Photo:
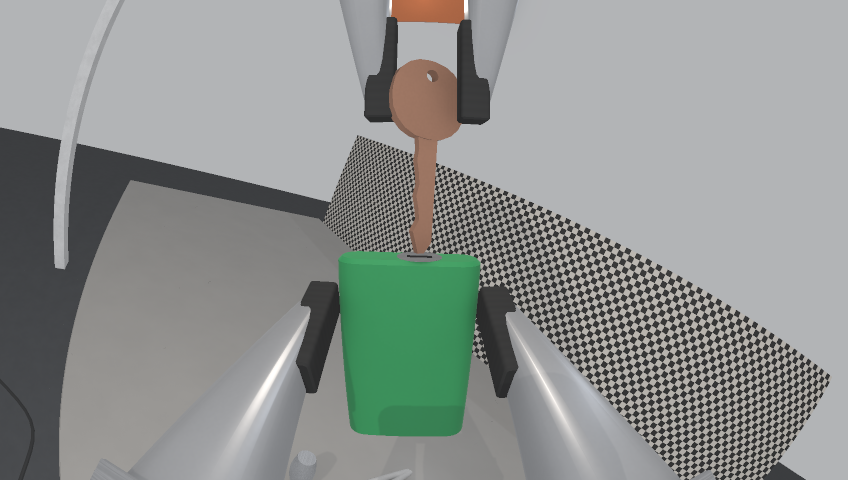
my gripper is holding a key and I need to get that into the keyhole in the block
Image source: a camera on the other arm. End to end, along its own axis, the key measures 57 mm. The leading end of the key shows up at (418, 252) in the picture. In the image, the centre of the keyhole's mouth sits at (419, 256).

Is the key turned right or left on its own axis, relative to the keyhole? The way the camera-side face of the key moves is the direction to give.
Right
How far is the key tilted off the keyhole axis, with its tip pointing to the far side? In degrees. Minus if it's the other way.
-3
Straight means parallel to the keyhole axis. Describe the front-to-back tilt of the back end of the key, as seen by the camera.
Leaning away from the camera
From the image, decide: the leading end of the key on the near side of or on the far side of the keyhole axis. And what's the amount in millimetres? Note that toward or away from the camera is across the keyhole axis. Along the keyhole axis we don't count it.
3.6 mm to the far side
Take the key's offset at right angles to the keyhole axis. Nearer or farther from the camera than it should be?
farther
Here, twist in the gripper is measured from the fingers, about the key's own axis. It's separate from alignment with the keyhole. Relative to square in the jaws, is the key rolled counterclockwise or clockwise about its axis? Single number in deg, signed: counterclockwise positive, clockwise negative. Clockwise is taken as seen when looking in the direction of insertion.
+29
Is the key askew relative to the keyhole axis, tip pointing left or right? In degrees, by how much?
1 degree left
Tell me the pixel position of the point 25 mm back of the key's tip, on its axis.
(423, 166)
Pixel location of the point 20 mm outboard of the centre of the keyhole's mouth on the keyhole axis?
(422, 184)
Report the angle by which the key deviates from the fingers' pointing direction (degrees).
7
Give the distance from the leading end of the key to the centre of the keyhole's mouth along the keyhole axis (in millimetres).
0.2
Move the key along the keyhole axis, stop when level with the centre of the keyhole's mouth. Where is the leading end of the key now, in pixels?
(418, 253)
